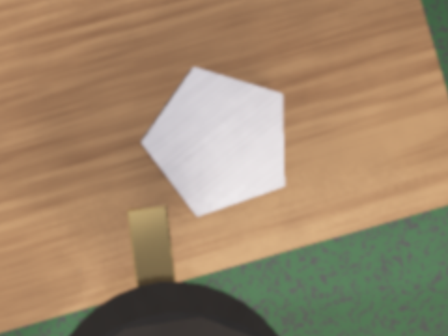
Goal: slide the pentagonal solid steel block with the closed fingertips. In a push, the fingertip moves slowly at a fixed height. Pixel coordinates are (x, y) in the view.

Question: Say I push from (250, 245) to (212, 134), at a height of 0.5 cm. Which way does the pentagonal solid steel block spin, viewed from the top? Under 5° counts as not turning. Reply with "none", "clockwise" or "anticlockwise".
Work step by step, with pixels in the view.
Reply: In the view, it goes mostly up.
The center of mass is at (216, 140).
The push's line passes through the center of mass.
Pushing up, through the center of mass, slides it with almost no turn.
Answer: none
